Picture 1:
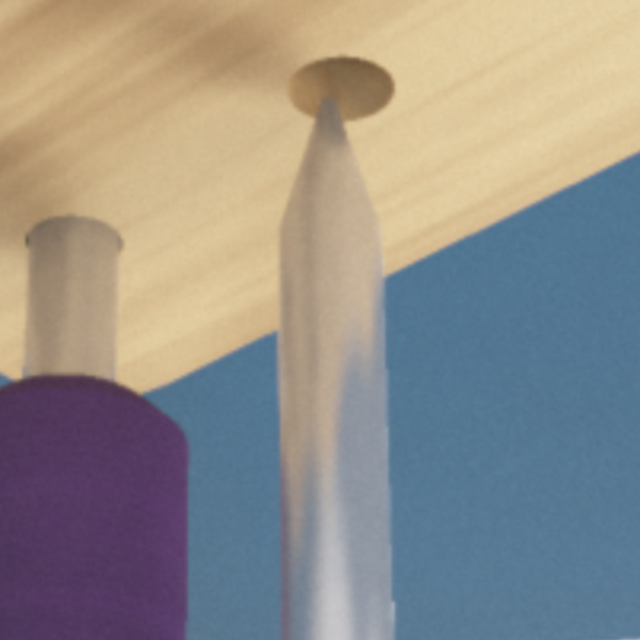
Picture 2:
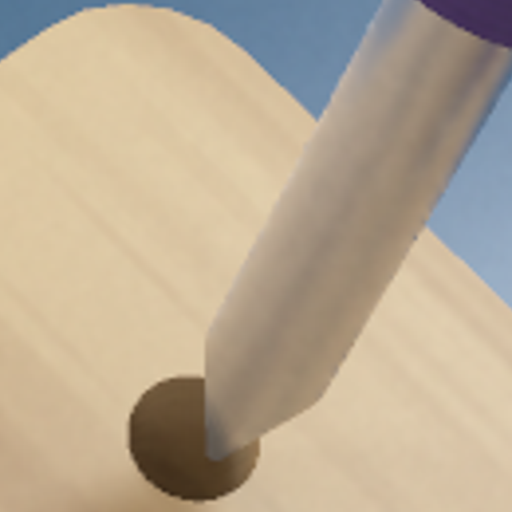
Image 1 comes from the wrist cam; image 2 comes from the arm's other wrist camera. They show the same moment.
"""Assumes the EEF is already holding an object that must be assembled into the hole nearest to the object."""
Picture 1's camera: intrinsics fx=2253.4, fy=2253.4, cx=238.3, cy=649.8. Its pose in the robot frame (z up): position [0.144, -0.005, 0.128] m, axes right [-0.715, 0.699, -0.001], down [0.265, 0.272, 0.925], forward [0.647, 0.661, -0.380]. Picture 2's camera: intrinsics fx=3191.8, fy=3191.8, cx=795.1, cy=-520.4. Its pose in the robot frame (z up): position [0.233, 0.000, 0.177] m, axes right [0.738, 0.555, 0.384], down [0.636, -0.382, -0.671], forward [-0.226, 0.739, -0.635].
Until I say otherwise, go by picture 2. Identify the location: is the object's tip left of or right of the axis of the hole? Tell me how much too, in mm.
Right, 1.1 mm

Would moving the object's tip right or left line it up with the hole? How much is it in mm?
Left, 1.1 mm
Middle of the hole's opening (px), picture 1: [341, 90]
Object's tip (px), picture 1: [327, 102]
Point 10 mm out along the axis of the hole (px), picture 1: [344, 252]
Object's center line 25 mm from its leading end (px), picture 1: [335, 528]
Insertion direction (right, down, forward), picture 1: [0.00, -0.93, 0.38]
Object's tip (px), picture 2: [215, 451]
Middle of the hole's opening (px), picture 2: [194, 437]
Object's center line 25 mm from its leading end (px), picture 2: [397, 128]
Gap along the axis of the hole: 0.1 mm
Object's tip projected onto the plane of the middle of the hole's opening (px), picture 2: [214, 453]
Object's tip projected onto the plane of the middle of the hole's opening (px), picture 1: [327, 99]
